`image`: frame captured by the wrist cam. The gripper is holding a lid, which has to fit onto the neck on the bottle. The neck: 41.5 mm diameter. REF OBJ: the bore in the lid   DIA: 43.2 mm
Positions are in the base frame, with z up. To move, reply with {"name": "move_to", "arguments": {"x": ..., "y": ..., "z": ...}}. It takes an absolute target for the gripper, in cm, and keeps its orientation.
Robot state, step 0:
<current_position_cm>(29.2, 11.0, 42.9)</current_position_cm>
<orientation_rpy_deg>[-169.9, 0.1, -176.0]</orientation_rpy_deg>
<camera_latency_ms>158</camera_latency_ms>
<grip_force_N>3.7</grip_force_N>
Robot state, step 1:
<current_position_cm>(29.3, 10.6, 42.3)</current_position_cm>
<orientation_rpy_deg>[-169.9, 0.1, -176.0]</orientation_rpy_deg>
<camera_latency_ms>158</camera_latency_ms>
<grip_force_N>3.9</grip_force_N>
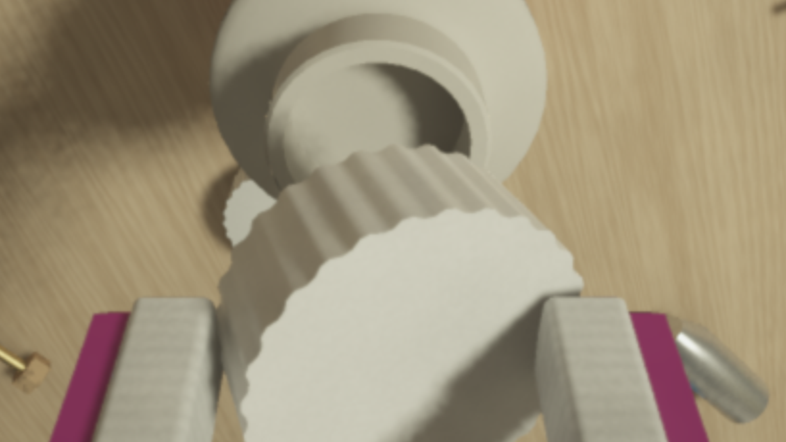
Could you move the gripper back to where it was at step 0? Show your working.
Now at (29.3, 10.6, 42.3)
Move by (-0.1, 0.4, 0.6)
x: 29.3 - 0.1 = 29.2
y: 10.6 + 0.4 = 11.0
z: 42.3 + 0.6 = 42.9
Answer: {"name": "move_to", "arguments": {"x": 29.2, "y": 11.0, "z": 42.9}}
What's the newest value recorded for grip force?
3.9 N
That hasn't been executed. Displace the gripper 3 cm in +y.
{"name": "move_to", "arguments": {"x": 29.3, "y": 13.6, "z": 42.3}}
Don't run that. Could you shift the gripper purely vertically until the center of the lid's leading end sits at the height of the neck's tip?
{"name": "move_to", "arguments": {"x": 29.3, "y": 10.6, "z": 38.7}}
